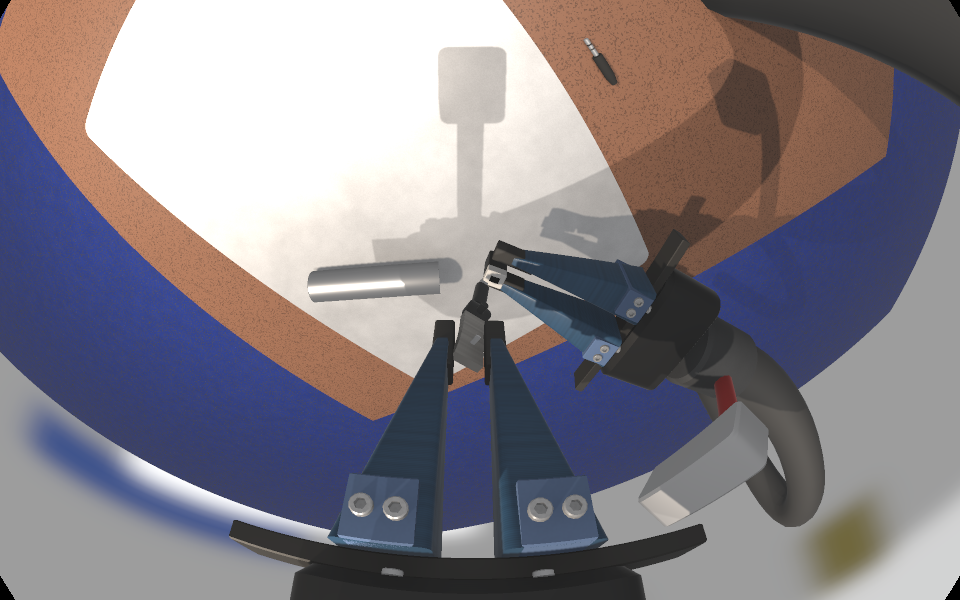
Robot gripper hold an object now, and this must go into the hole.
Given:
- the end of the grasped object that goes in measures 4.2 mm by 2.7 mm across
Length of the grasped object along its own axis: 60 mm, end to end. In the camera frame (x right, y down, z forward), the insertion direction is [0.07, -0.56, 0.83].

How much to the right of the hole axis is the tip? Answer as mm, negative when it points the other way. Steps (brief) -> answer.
Tip at (483, 282), hole at (494, 279)
Gap along the axis ≈ 5.7 mm
Pushed straight in, it lands at (483, 277)
Its miss has a component of 10.9 px to the left
Scale that way ≈ 1.87 px/mm
Offset = 10.9 / 1.87 = 5.8 mm
=> -5.8
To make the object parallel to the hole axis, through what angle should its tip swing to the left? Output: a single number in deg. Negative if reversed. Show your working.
Tip at (483, 282)
50 mm back along its center line: (469, 346)
If it were straight, that would be at (475, 347)
The difference has a component of 5.8 px to the left
At about 2.48 px/mm, that's 5.8 / 2.48 = 2.3 mm
Its rear end leans asin(2.3 / 50) = 3° that way, so its tip points to the right
=> 3
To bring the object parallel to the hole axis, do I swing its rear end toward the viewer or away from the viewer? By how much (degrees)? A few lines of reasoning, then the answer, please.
If it were straight, the object would be seen about 32° from end-on
It's seen about 31° from end-on
Its rear end leans 32 - 31 = 1° toward the viewer, so its tip points away from the viewer
=> away, 1 degree
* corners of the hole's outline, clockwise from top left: (491, 275), (499, 278), (497, 283), (489, 280)
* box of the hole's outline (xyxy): [489, 275, 499, 283]
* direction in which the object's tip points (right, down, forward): [0.12, -0.54, 0.83]
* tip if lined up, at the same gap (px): (494, 285)
